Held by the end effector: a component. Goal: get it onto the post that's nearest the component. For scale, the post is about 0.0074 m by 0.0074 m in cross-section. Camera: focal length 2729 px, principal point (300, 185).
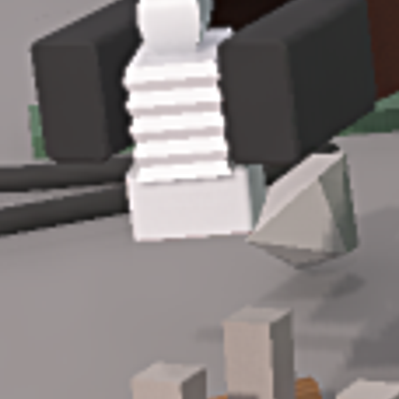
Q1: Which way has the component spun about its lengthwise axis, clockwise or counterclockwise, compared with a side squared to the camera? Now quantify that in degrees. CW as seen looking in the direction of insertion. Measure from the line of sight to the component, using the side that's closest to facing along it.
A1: Clockwise, 9 deg

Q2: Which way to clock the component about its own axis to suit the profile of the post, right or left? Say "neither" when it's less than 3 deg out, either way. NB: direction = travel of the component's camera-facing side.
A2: Left

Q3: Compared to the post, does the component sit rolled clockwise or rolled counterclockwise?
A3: Counterclockwise

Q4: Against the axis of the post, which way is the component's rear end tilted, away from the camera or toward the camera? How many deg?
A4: Toward, 2 deg

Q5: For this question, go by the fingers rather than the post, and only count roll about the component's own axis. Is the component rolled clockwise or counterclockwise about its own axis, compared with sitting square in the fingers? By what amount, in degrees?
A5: Counterclockwise, 19 deg

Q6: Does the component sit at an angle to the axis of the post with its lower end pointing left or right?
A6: Right

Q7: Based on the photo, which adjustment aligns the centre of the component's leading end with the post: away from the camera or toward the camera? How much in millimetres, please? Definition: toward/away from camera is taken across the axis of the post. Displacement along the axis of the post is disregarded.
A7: Away, 6.1 mm

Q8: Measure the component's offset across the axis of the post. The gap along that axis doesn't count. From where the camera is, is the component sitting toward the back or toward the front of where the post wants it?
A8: front
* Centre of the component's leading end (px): (201, 220)
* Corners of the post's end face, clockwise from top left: (222, 320), (245, 306), (291, 310), (269, 324)
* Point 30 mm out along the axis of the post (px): (244, 110)
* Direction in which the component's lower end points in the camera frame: [0.11, 0.96, 0.27]
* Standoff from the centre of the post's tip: 16.0 mm
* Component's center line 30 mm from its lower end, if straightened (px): (187, 7)
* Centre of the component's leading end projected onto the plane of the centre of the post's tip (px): (208, 330)
